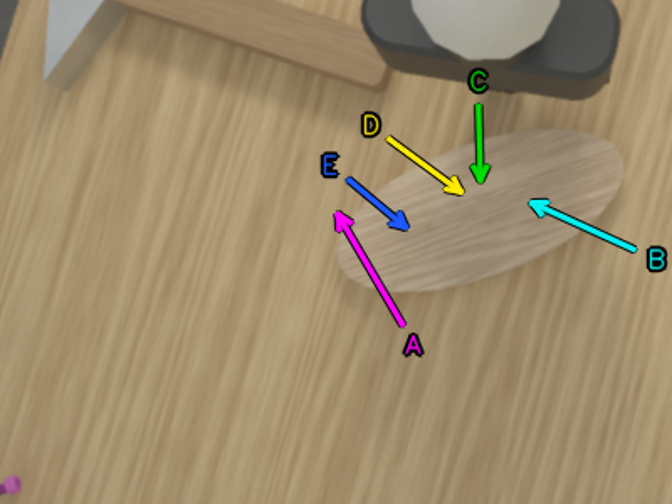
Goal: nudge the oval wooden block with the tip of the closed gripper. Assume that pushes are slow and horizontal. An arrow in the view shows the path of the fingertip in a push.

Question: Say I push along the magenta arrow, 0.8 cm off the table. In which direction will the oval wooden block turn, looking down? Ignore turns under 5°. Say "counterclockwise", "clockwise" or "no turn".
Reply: clockwise
